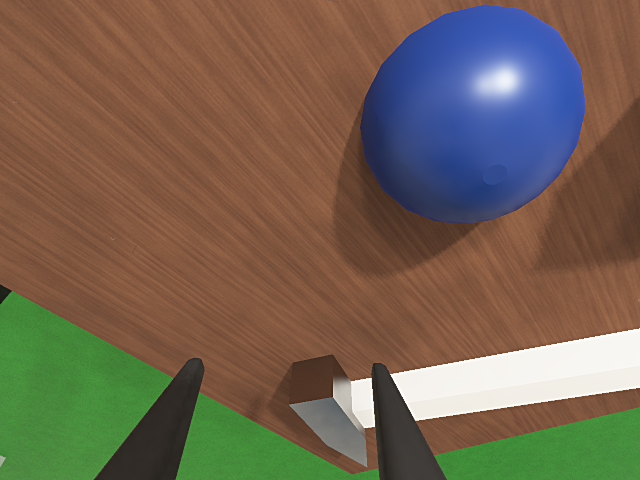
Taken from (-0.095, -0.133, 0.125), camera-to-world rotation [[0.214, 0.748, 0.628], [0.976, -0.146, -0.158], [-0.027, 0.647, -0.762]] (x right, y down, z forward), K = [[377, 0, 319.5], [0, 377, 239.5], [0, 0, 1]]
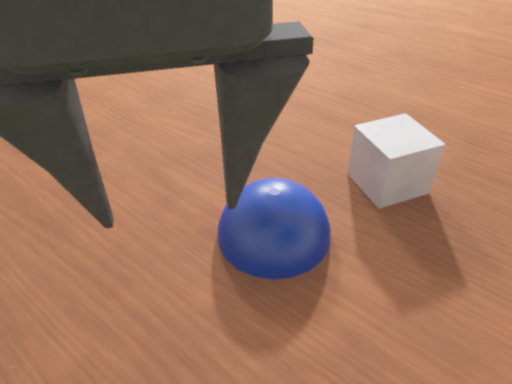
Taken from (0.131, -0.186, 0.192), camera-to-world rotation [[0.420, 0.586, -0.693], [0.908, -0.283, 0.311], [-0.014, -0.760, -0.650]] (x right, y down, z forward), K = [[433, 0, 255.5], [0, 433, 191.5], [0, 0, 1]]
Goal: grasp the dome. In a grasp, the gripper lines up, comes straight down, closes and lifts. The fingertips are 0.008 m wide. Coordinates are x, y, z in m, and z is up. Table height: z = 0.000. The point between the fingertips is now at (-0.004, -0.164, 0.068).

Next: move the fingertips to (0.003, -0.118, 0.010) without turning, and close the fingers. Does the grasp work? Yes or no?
No
